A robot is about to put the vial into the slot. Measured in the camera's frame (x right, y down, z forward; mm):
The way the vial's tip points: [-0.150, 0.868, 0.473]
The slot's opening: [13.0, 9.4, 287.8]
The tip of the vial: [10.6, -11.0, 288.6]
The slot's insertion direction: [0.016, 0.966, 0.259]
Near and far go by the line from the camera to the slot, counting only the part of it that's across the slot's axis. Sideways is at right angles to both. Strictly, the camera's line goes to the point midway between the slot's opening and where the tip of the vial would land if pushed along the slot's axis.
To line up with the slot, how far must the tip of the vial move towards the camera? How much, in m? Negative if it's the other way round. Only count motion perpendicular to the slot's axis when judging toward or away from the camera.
0.006
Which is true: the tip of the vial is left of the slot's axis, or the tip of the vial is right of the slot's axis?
left
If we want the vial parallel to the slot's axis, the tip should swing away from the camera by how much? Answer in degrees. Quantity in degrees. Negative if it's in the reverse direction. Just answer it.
-13
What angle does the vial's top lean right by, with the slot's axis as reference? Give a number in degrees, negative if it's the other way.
10
